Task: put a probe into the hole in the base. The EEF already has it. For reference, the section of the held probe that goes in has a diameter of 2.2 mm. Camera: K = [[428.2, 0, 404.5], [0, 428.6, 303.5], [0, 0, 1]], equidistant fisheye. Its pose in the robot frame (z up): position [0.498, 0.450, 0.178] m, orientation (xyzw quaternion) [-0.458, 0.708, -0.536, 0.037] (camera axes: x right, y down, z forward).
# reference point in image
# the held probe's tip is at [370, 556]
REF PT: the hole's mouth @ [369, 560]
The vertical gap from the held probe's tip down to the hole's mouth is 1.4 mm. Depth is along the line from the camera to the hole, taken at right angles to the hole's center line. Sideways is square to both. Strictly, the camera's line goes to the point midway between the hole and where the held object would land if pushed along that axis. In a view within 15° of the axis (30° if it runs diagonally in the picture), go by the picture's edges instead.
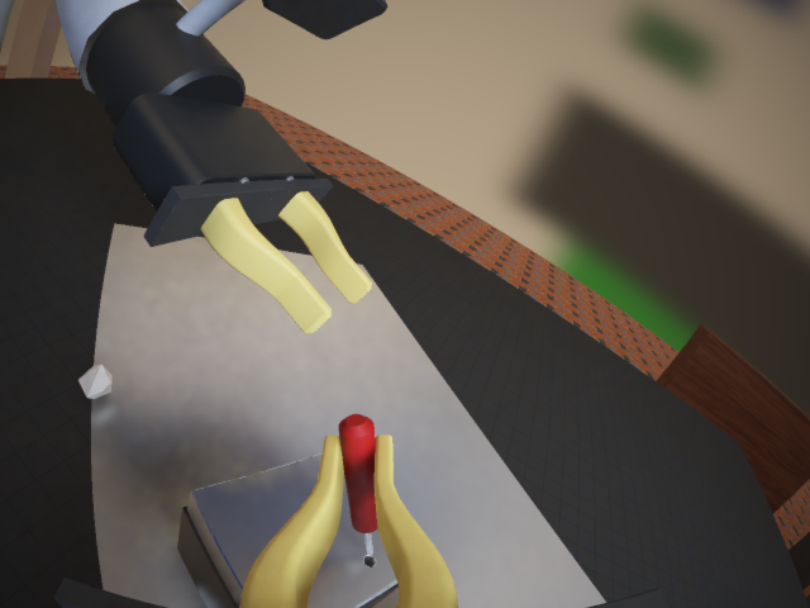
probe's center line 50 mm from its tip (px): [358, 453]
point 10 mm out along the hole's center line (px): [381, 548]
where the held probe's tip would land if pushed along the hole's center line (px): [368, 558]
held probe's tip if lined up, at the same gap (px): [371, 559]

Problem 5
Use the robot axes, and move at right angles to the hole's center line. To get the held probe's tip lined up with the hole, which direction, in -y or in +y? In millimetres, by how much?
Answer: +y, 0.3 mm

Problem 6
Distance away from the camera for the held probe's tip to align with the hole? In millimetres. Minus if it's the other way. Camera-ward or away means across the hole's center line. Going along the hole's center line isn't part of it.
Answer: -0.6

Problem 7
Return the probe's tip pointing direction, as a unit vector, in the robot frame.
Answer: [-0.34, -0.29, -0.89]

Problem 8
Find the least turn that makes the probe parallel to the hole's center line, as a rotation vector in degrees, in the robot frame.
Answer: [17, -20, 0]

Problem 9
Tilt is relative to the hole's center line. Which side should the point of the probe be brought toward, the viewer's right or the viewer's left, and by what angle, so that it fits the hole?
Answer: The viewer's left, 24°

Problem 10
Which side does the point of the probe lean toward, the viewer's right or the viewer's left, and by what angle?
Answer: The viewer's right, 24°
